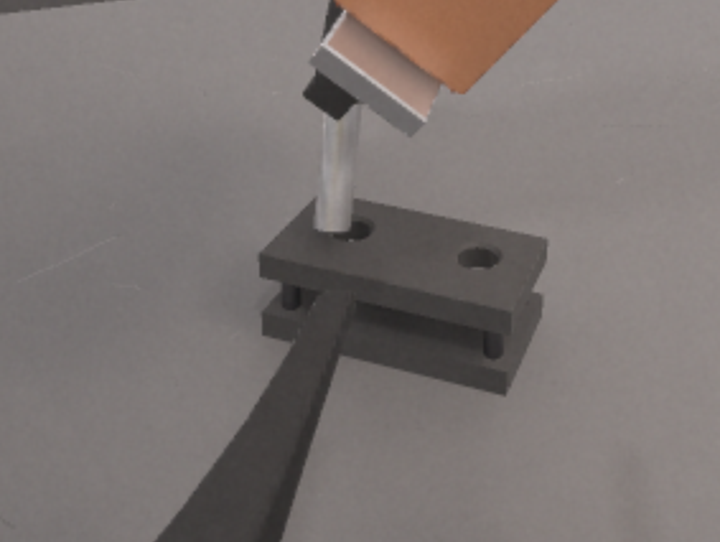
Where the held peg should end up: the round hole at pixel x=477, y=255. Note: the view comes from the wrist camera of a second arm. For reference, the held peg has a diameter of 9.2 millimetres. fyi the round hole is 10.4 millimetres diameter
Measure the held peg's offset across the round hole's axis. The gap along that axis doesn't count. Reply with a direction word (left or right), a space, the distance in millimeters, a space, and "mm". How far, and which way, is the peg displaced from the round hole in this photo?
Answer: left 37 mm

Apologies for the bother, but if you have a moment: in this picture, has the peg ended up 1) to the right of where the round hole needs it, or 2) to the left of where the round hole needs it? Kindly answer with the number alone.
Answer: 2

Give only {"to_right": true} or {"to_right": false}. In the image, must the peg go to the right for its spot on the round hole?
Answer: {"to_right": true}

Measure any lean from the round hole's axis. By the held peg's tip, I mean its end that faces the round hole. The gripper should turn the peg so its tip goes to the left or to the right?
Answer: So the tip goes to the right.

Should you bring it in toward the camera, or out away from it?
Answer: In toward the camera

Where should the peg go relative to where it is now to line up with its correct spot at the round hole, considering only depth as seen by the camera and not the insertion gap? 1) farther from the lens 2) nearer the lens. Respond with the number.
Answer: 2

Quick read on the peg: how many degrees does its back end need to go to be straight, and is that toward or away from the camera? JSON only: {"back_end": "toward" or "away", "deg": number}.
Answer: {"back_end": "toward", "deg": 20}

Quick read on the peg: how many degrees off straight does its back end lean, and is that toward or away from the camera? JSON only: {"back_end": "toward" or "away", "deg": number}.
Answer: {"back_end": "away", "deg": 20}

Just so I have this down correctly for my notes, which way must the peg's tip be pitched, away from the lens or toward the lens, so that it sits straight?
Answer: Away
